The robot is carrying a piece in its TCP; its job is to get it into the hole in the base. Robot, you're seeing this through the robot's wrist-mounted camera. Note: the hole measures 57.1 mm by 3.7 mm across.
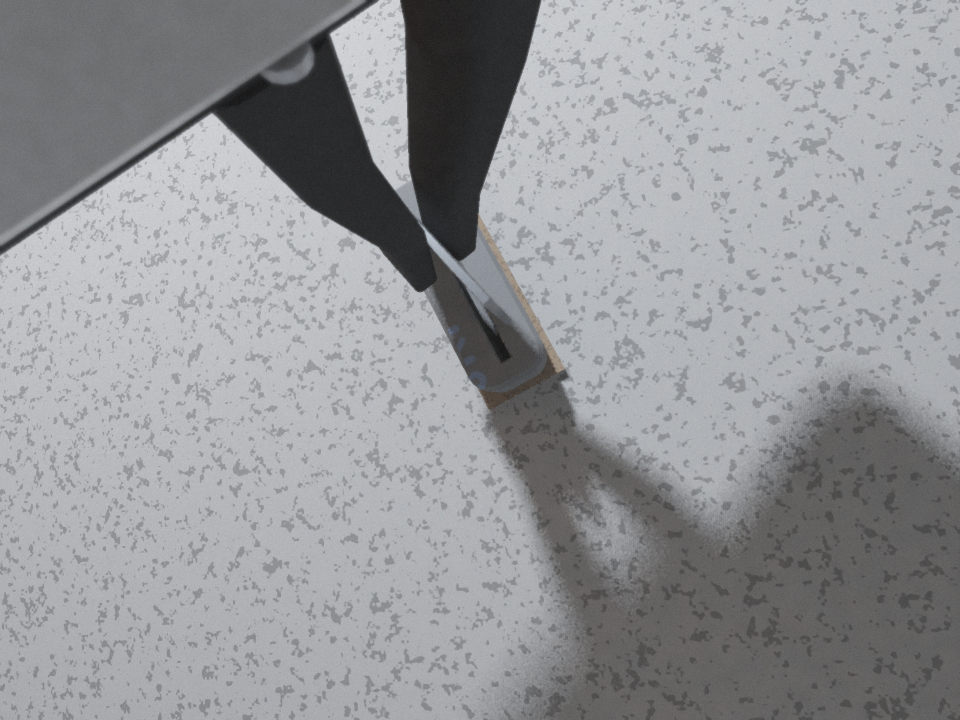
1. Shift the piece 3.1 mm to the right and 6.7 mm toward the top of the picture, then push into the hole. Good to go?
Not yet. That move goes the wrong way. Swing the piece's rear end 2.5° toward the top of the picture, pivoting on its bottom. Twist it 13.8° clockwise, as seen from its rear end. Move the piece 3.1 mm to the right and 6.7 mm toward the bottom of the picture. Then push it straight in.
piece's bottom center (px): (453, 261)
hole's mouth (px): (466, 285)
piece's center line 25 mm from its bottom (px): (429, 237)
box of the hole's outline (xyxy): [424, 212, 511, 362]
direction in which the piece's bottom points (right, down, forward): [0.20, 0.04, 0.98]
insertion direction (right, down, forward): [0.20, 0.08, 0.98]
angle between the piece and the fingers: 15.0°
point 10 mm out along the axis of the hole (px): (458, 277)
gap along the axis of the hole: 5.2 mm
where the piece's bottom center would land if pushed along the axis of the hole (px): (457, 266)
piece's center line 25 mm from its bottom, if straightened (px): (429, 233)
